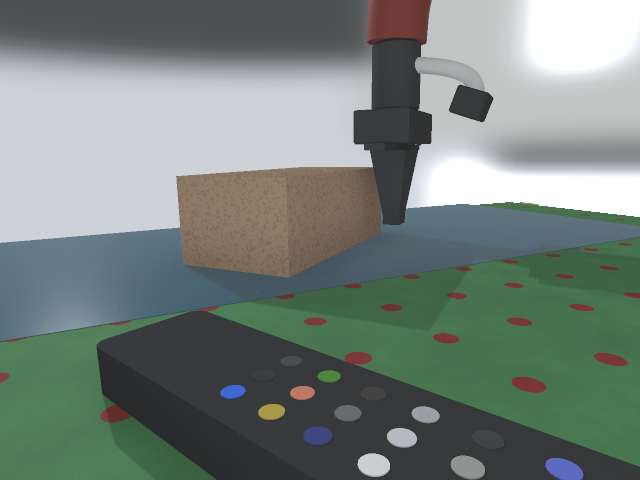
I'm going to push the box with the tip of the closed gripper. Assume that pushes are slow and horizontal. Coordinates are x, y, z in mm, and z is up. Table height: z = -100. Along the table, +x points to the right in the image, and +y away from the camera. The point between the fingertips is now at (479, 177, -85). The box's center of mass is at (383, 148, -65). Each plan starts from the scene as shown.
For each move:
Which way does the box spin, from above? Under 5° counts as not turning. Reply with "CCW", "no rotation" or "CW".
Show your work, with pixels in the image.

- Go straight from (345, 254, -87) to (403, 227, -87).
Center of mass: (296, 208)
Path: (269, 217) to (318, 219)
Looking along the push, its line passes 80 mm left of the center of mass.
Pushing on the left turns it clockwise.
Answer: CW

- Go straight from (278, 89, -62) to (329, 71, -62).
Center of mass: (296, 208)
Path: (161, 216) to (219, 218)
Looking along the push, its line passes 91 mm right of the center of mass.
Pushing on the right turns it counterclockwise.
Answer: CCW

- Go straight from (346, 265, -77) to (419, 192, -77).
Center of mass: (296, 208)
Path: (271, 207) to (333, 214)
Looking along the push, its line passes 57 mm left of the center of mass.
Pushing on the left turns it clockwise.
Answer: CW

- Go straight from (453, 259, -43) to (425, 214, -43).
Center of mass: (296, 208)
Path: (361, 177) to (338, 179)
The line of the push goes through the center of mass.
That leaves almost no lever to turn it.
Answer: no rotation

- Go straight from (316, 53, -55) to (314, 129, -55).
Center of mass: (296, 208)
Path: (195, 212) to (217, 201)
Looking along the push, its line passes 69 mm left of the center of mass.
Pushing on the left turns it clockwise.
Answer: CW
